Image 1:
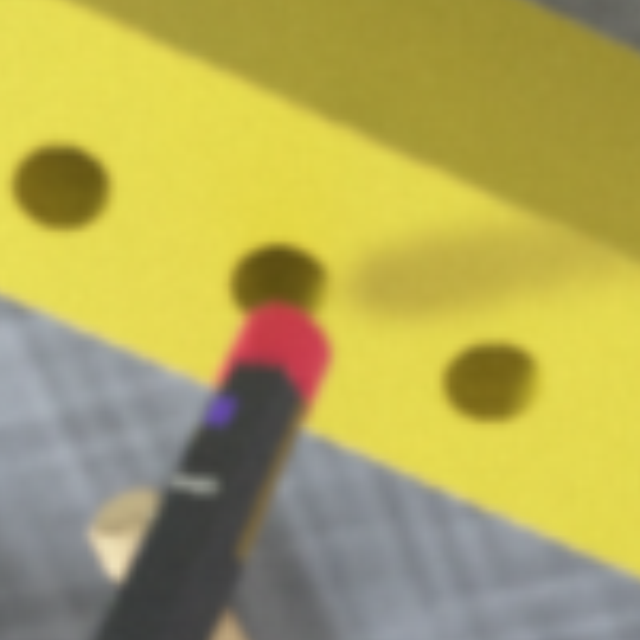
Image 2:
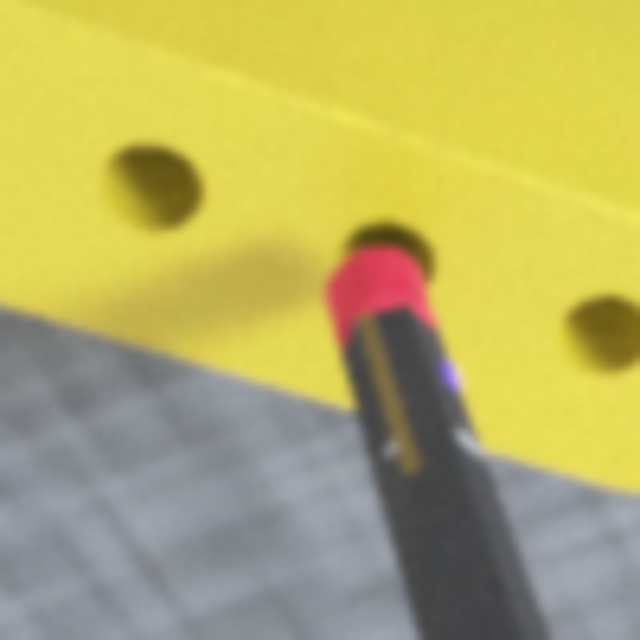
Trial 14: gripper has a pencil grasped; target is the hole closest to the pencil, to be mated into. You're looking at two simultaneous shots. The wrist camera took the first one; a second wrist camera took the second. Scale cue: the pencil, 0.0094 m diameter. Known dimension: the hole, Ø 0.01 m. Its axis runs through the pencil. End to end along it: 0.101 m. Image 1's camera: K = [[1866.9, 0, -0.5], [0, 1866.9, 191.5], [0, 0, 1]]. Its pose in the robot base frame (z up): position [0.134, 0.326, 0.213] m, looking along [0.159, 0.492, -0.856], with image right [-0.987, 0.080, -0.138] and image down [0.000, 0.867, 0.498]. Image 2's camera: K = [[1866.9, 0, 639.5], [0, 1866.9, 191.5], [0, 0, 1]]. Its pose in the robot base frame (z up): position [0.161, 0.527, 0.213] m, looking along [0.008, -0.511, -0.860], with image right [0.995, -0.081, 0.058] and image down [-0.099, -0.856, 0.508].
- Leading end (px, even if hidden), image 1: (287, 341)
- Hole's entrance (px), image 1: (279, 286)
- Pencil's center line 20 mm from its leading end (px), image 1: (232, 461)
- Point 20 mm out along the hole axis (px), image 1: (277, 407)
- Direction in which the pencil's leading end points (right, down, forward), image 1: [0.37, -0.46, 0.81]
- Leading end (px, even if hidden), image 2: (371, 284)
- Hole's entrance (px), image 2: (386, 264)
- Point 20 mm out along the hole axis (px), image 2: (373, 383)
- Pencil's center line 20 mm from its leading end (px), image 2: (410, 406)
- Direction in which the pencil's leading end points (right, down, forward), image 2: [-0.29, -0.49, 0.82]
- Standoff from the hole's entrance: 6.6 mm
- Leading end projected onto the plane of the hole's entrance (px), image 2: (375, 247)
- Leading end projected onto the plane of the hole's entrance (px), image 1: (287, 303)
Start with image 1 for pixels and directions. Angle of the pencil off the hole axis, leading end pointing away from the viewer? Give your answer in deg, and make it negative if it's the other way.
1.3
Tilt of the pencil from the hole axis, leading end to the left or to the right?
Right
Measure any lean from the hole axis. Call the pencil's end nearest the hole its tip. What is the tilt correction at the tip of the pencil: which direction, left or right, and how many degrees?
Left, 13.4°
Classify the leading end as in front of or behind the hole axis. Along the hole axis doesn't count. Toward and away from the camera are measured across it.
Behind
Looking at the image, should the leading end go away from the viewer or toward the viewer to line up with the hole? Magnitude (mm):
2.0 mm toward
